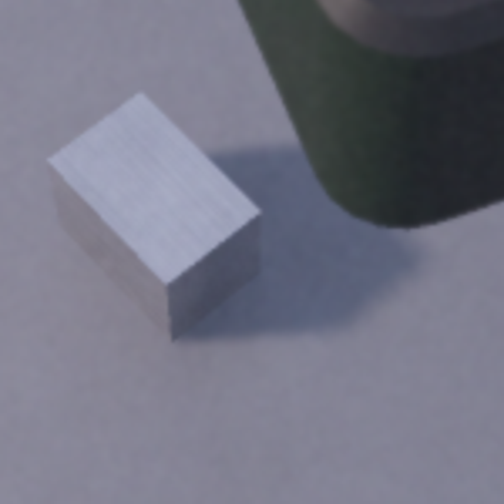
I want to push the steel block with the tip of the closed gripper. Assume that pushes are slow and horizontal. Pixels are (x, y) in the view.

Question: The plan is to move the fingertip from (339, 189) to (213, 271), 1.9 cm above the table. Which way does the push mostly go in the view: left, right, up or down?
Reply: left

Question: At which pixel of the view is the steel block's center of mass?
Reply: (156, 218)

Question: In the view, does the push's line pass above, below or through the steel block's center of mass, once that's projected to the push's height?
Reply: Below it

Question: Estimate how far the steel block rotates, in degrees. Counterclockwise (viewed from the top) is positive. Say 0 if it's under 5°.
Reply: -30
